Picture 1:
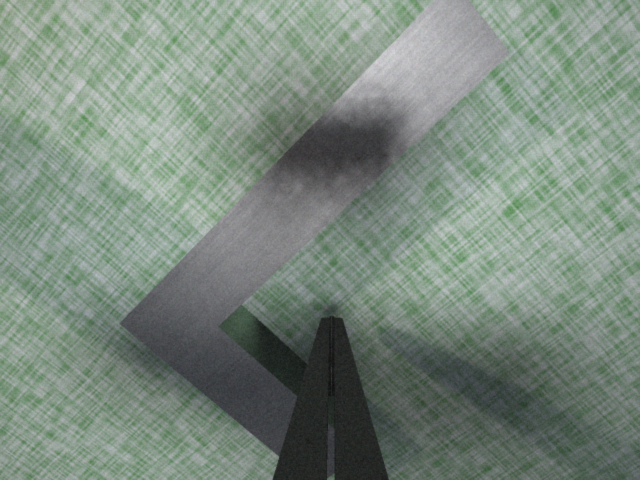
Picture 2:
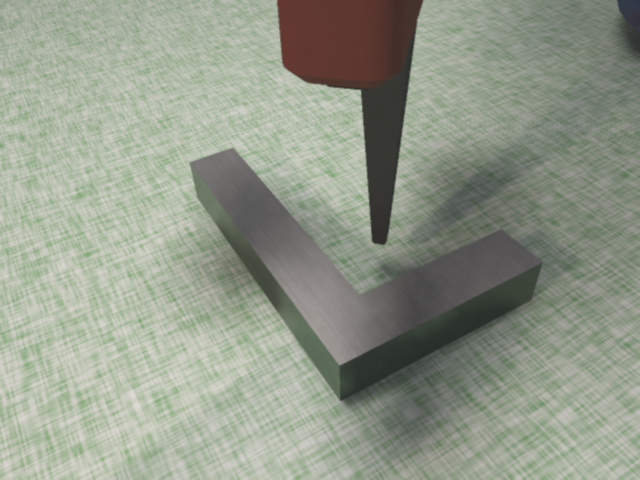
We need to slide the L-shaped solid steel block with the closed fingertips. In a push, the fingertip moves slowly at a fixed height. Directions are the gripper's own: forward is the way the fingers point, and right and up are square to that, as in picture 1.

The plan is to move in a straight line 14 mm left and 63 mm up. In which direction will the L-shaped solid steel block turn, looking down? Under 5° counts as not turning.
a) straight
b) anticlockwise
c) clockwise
b

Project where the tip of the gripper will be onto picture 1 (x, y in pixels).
(287, 143)

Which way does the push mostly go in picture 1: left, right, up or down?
up

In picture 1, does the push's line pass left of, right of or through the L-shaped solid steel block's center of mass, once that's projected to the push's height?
Right of it

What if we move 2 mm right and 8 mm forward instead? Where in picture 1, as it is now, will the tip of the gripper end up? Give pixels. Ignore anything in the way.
(337, 313)

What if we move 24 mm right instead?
(399, 324)

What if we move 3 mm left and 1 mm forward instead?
(322, 322)
